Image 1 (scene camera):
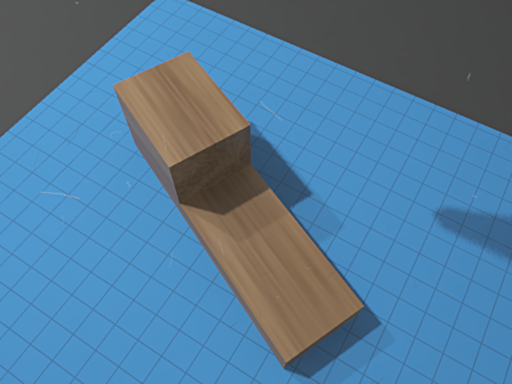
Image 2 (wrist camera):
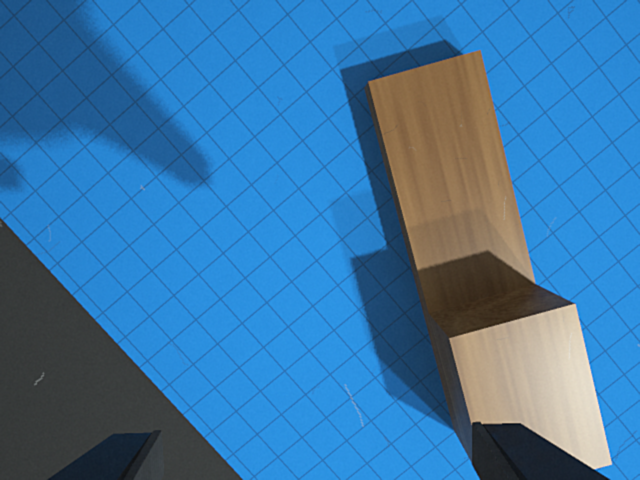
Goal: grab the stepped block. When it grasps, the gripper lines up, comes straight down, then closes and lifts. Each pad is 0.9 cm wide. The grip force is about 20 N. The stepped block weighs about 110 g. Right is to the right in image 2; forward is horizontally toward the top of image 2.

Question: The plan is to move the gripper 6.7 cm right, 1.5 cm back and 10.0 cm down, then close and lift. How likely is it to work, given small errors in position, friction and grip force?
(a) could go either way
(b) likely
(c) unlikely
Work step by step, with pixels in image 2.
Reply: Open fingertips: (412, 358) and (572, 354)
Their height above the table: 2.6 cm
Way in: clear.
The fingers overlap it by 2.4 cm from their tips.
Width at the pads: 4.5 cm
Once gripped, the pads press on it about 10° from head-on.
Weight: about 110 g
Center of mass: (486, 309), 1.7 cm horizontally from the middle of where it's gripped
The pads can hold that.
Answer: b

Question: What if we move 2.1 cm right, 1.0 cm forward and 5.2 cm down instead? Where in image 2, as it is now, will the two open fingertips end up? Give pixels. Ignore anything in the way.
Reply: (281, 326) and (492, 321)
